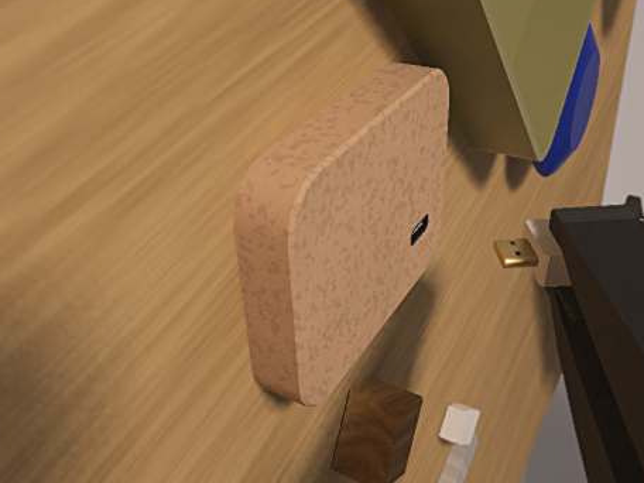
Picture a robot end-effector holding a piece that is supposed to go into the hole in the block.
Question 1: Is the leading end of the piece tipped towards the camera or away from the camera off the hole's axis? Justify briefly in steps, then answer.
If it were straight, the piece would be seen about 78° from end-on
It's seen about 107° from end-on
Its tail end leans 107 - 78 = 29° away from the camera, so its leading end points towards the camera
=> towards
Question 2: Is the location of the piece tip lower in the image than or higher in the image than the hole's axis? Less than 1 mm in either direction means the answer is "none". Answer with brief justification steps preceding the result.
Leading end at [498, 253], hole at [419, 229]
Gap along the axis ≈ 18.8 mm
Pushed straight in, it lands at [414, 231]
Its miss has a component of 2.8 px down in the image
Scale that way ≈ 4.5 px/mm
Offset = 2.8 / 4.5 = 0.6 mm
=> none
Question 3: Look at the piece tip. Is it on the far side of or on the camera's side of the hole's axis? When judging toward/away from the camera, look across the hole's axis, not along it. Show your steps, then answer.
Leading end at [498, 253], hole at [419, 229]
Gap along the axis ≈ 18.8 mm
Pushed straight in, it lands at [414, 231]
Its miss has a component of 4.1 px towards the camera
Scale that way ≈ 1.48 px/mm
Offset = 4.1 / 1.48 = 2.8 mm
=> camera's side
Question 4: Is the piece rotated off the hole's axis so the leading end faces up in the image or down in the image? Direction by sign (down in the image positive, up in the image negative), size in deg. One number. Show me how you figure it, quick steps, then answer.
Leading end at [498, 253]
10 mm back along its center line: [546, 251]
If it were straight, that would be at [547, 267]
The difference has a component of 14.8 px up in the image
At about 4.9 px/mm, that's 14.8 / 4.9 = 3.0 mm
Its tail end leans asin(3.0 / 10) = 17° that way, so its leading end points down in the image
=> 17
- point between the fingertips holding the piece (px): [581, 243]
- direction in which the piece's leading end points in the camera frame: [-1.00, 0.04, -0.01]
